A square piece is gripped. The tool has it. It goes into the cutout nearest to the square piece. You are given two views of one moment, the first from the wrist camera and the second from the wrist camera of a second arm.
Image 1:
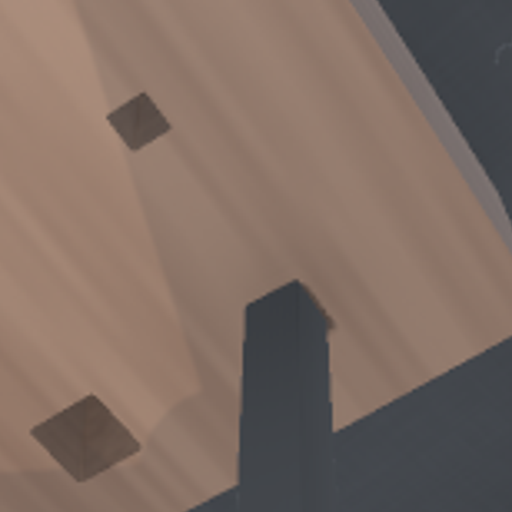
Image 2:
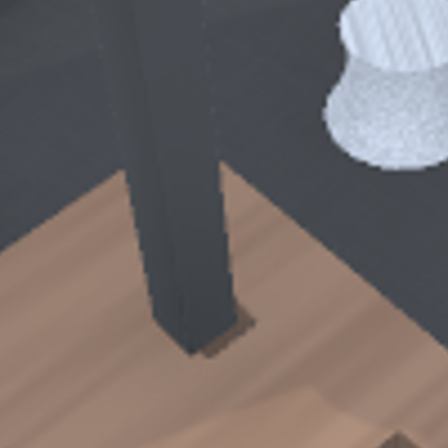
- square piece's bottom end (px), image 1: [286, 313]
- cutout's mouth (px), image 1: [293, 321]
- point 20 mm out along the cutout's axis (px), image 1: [304, 426]
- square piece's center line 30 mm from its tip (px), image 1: [287, 478]
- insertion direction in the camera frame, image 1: [-0.12, -0.52, 0.84]
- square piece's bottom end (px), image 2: [195, 322]
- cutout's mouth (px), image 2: [212, 319]
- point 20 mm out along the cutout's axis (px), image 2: [199, 210]
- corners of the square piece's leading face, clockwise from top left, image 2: [153, 320], [200, 286], [238, 323], [191, 359]
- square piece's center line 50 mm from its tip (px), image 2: [149, 17]
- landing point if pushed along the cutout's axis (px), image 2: [196, 328]
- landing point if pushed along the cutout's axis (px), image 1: [285, 307]

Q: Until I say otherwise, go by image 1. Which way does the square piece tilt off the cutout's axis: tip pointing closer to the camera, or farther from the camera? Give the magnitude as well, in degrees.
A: farther, 1°

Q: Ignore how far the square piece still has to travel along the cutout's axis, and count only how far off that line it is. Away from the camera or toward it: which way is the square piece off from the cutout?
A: toward
